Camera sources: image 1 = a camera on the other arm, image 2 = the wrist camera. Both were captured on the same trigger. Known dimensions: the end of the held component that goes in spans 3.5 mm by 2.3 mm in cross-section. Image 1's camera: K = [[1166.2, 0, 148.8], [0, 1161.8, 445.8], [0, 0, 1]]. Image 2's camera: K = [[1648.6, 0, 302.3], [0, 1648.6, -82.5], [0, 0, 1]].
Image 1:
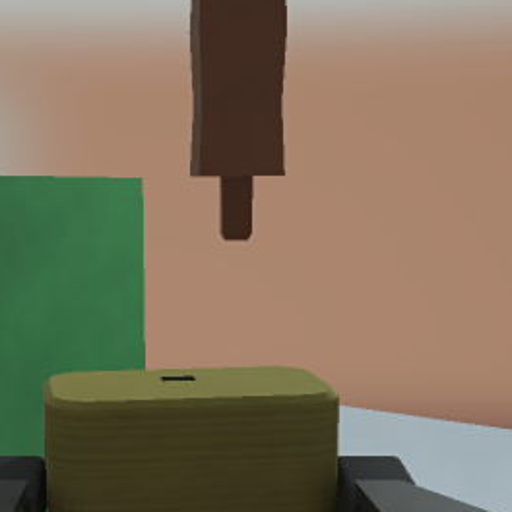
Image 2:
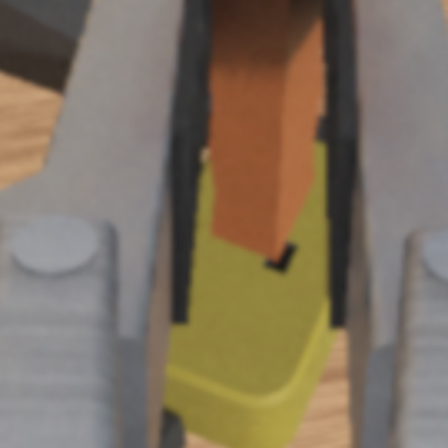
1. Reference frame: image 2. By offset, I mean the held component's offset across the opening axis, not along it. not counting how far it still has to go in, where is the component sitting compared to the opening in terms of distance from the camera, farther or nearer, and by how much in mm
nearer, 6.8 mm
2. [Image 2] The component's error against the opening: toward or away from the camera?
Toward
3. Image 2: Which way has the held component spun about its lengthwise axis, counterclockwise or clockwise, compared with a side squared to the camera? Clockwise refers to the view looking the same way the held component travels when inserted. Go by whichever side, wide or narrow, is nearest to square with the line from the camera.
clockwise
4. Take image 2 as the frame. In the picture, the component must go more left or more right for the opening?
More right
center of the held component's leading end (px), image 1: (235, 240)
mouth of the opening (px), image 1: (178, 378)
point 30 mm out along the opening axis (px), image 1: (176, 125)
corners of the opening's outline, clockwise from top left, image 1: (160, 377), (192, 376), (195, 379), (163, 380)
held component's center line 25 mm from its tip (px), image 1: (237, 20)
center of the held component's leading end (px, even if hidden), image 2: (262, 241)
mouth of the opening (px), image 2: (280, 255)
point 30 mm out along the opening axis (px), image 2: (287, 120)
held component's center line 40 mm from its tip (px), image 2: (269, 25)
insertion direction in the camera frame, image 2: [-0.04, 0.62, 0.78]
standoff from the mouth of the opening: 16.6 mm
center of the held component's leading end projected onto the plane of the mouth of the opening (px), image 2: (259, 309)
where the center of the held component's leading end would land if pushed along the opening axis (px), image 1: (234, 376)
